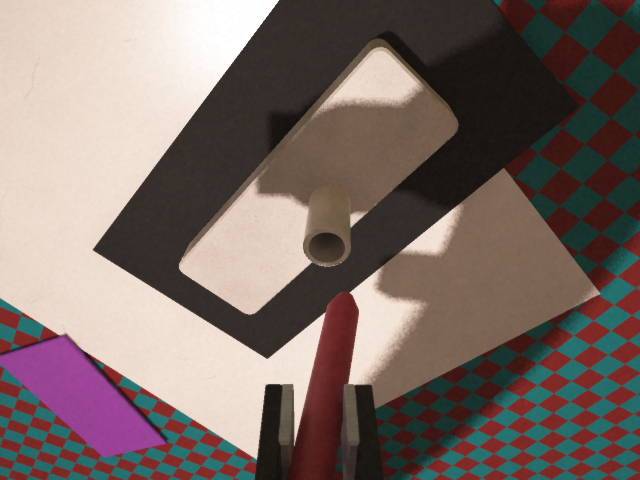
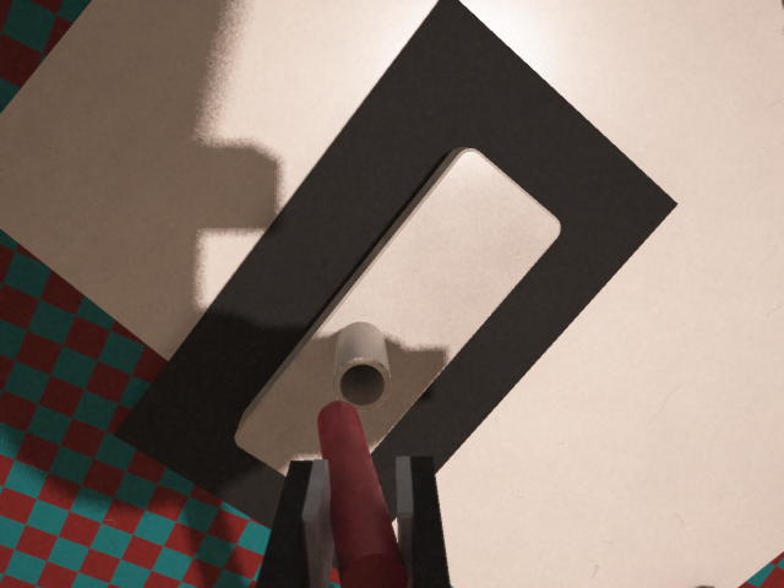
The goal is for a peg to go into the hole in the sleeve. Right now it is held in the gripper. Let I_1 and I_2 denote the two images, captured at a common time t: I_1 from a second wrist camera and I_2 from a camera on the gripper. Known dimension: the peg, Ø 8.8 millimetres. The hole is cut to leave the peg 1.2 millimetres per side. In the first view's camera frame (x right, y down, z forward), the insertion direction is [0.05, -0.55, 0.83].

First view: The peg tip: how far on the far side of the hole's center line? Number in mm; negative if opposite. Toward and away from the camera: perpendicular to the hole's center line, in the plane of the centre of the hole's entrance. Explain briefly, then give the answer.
The first view: tip at (345, 297), hole at (326, 247)
The second view: tip at (335, 410), hole at (362, 385)
Let g be the gap along the axis, d the offset away from the first view's camera, and s the offset to the right in the first view
s ≈ 6.0 mm
In the first view it looks 13.4 mm out along the axis: 0.56 g + 0.82 d - 0.03 s = 13.4
In the second view it looks 5.1 mm out along the axis: 0.42 g - 0.91 d + 0.01 s = 5.1
Solving: g = 19.3 mm, d = 3.4 mm
=> 3.4

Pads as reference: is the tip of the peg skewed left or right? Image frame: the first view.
Right

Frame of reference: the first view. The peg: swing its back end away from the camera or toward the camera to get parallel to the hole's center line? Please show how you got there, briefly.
If it were straight, the peg would be seen about 40° from end-on
It's seen about 43° from end-on
Its back end leans 43 - 40 = 3° away from the camera, so its tip points toward the camera
=> Toward

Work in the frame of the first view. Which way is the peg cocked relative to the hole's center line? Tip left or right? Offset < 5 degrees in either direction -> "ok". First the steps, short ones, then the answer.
Tip at (345, 297)
30 mm back along its center line: (328, 387)
If it were straight, that would be at (344, 385)
The difference has a component of 16.4 px left
At about 4.46 px/mm, that's 16.4 / 4.46 = 3.7 mm
Its back end leans asin(3.7 / 30) = 7° that way, so its tip points right
=> Right

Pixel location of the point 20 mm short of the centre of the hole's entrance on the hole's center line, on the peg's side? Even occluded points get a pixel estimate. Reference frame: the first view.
(323, 289)

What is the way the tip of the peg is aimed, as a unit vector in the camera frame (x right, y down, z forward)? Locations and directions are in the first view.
[0.17, -0.57, 0.80]

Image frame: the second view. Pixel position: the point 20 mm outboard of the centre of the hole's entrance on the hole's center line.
(364, 423)

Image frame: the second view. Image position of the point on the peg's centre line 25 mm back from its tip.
(348, 469)

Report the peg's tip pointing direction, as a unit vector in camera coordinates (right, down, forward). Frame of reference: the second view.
[-0.19, -0.22, 0.96]

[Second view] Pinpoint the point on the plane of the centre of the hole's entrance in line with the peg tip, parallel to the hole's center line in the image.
(337, 374)

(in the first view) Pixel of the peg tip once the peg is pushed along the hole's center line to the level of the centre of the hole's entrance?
(345, 257)

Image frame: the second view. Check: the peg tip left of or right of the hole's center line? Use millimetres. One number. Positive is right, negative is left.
-6.2

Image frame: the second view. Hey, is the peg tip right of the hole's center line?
No
